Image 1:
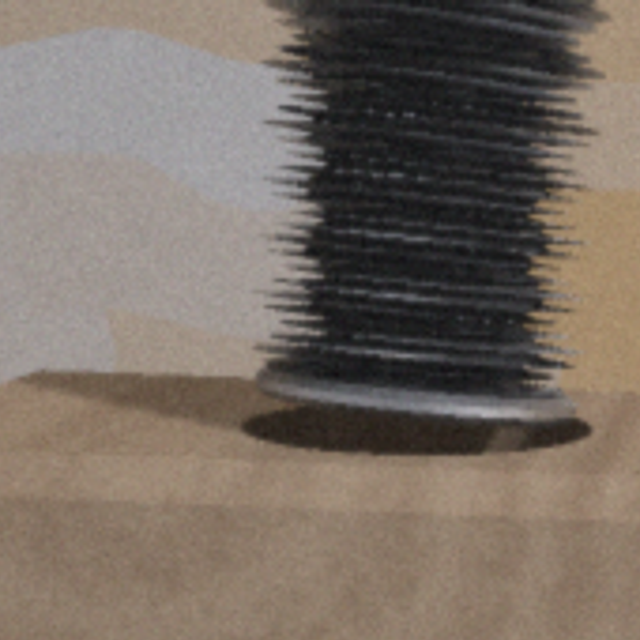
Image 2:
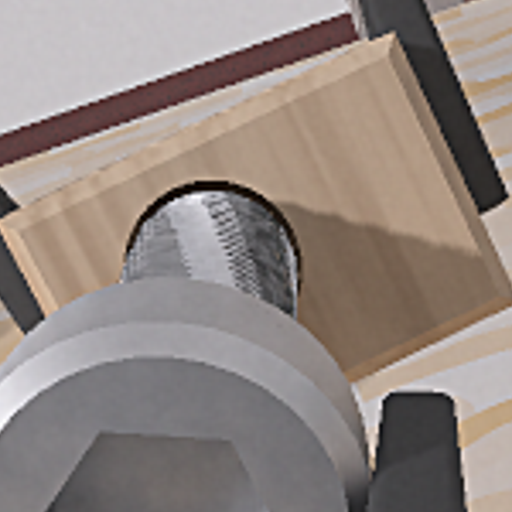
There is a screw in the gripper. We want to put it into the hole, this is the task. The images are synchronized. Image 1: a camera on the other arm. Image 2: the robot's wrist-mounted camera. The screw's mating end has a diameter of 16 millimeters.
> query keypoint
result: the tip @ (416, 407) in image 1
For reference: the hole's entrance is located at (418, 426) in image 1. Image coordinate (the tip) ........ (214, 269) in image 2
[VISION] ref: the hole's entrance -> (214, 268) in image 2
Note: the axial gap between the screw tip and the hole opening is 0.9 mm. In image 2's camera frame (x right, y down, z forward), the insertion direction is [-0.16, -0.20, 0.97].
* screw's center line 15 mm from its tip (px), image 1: (435, 80)
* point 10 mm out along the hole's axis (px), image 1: (412, 211)
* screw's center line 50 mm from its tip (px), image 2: (187, 407)
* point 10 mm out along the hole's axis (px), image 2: (212, 278)
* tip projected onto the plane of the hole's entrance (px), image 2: (215, 268)
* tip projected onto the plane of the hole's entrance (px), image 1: (417, 426)

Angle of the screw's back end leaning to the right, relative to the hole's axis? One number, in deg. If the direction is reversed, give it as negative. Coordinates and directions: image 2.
-2

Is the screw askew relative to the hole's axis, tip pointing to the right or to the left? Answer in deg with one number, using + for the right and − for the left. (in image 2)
2

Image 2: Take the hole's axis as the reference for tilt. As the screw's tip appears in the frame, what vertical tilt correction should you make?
Tip tilted down
